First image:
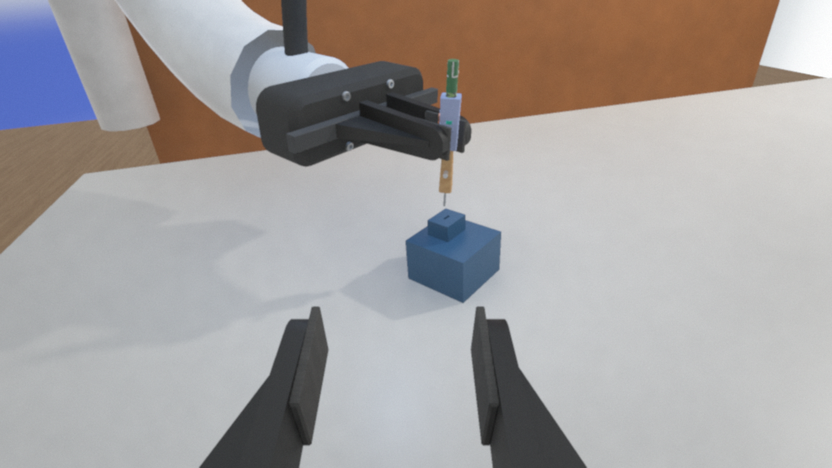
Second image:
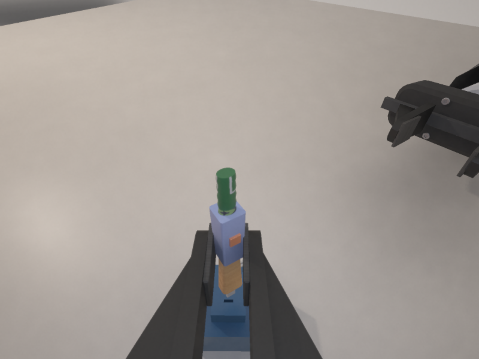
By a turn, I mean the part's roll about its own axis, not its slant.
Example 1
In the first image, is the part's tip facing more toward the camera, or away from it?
Away
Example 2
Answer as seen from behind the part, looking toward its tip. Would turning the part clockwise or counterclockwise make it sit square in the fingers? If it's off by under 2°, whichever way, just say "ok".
Clockwise
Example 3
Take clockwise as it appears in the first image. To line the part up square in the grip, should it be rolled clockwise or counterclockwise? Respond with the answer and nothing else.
Clockwise
